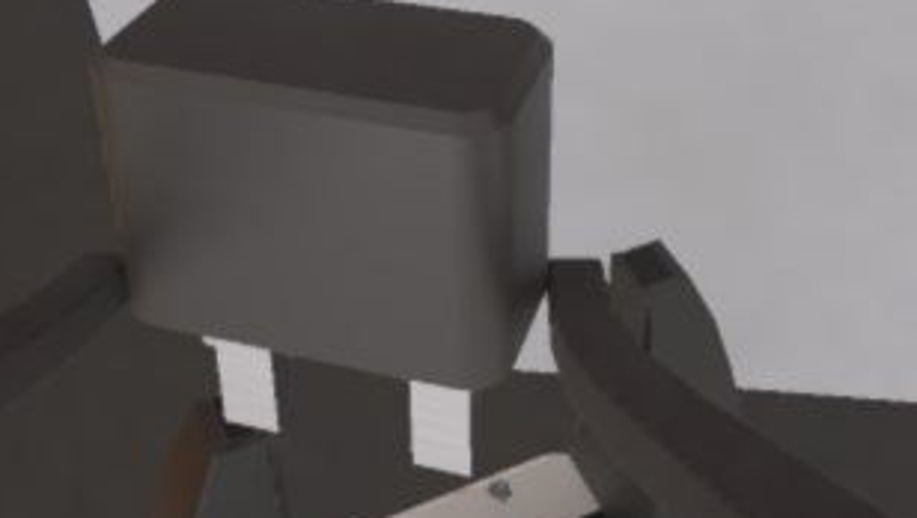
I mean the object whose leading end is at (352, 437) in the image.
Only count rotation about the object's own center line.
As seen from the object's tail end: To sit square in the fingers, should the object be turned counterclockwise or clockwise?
counterclockwise
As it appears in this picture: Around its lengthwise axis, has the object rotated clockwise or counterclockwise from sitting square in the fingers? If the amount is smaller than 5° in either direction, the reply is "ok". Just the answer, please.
clockwise
